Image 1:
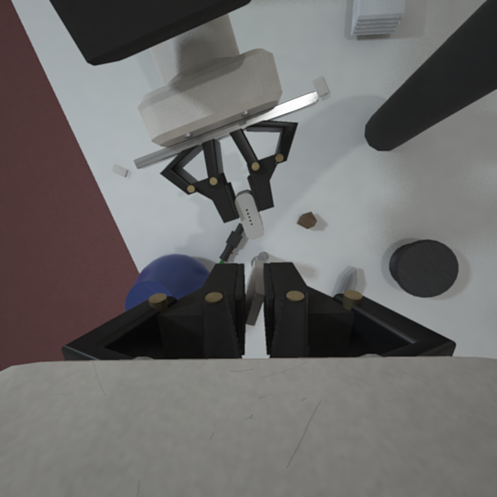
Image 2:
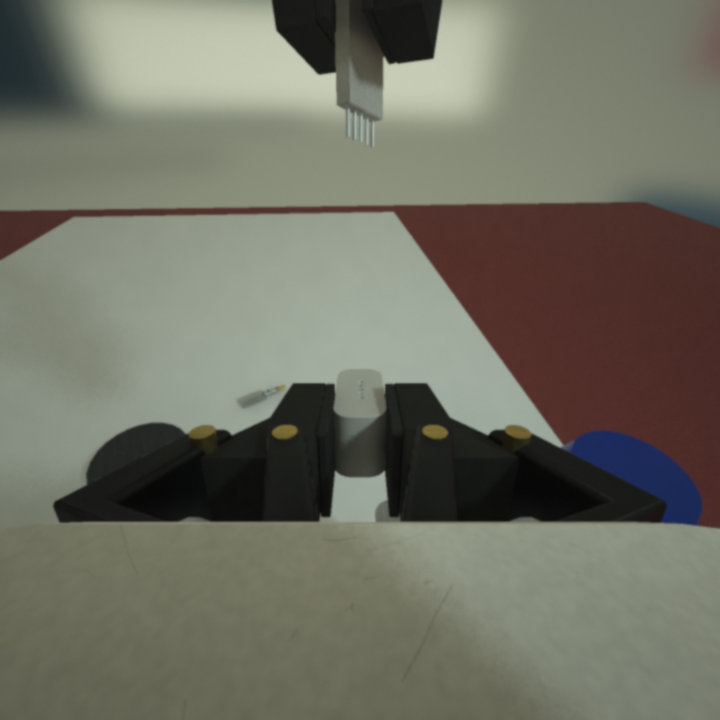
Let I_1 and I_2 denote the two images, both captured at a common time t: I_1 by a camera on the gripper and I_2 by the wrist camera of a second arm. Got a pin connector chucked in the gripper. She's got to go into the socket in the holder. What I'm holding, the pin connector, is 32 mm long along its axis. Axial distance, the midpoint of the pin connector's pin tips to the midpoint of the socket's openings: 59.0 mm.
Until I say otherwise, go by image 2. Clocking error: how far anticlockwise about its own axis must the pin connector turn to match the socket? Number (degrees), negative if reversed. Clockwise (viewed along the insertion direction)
34
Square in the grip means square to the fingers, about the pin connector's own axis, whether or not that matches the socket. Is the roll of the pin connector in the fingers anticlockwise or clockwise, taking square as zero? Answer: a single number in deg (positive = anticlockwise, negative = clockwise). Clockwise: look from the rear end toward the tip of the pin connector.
-17
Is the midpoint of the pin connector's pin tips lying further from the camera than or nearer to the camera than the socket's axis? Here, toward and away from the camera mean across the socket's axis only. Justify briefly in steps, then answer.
Image 2: tip at x=360, y=142, socket at x=360, y=389
Image 1: tip at x=253, y=267, socket at x=249, y=217
Let g be the gap along the axis, d the offset away from image 2's camera, and s the offset to the right in image 2
s ≈ 0.0 mm
In image 2 it looks 57.4 mm out along the axis: 0.92 g + 0.39 d = 57.4
In image 1 it looks 22.8 mm out along the axis: 0.26 g + 0.91 d + 0.33 s = 22.8
Solving: g = 58.9 mm, d = 8.2 mm
So: Further
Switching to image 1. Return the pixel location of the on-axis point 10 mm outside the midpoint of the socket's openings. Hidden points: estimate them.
x=249, y=221
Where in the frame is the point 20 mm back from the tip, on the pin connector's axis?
x=254, y=291
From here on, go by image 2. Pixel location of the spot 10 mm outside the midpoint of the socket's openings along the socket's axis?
x=360, y=353
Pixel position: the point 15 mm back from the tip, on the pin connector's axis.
x=360, y=64
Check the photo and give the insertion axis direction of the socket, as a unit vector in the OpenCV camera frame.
[0.00, 0.95, 0.32]
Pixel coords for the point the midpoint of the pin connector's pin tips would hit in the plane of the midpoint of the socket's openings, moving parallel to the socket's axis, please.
x=360, y=378
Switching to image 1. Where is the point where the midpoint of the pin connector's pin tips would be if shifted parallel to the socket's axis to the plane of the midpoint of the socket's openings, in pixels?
x=253, y=228
